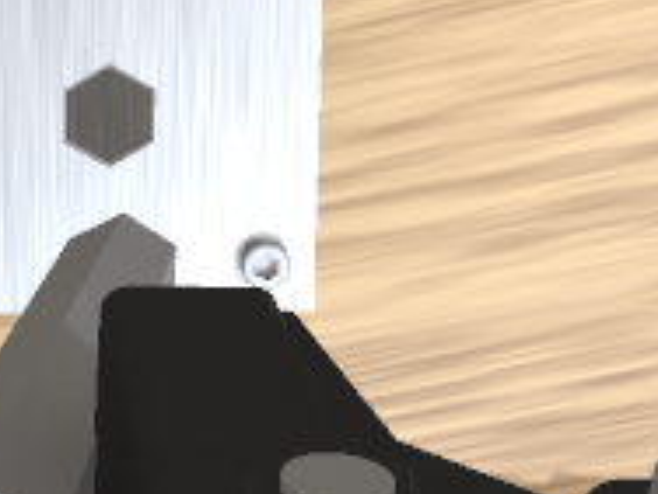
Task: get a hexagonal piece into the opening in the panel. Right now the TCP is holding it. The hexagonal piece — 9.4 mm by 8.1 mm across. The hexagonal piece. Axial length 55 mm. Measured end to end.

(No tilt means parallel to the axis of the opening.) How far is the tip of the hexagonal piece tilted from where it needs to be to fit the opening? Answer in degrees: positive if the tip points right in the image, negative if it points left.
+9°
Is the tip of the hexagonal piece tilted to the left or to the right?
The tip is tilted to the right.
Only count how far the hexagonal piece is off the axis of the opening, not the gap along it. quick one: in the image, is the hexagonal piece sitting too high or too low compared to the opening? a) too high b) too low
a
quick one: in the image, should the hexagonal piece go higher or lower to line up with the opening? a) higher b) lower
b
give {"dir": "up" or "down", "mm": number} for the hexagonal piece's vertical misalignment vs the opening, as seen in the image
{"dir": "up", "mm": 1}
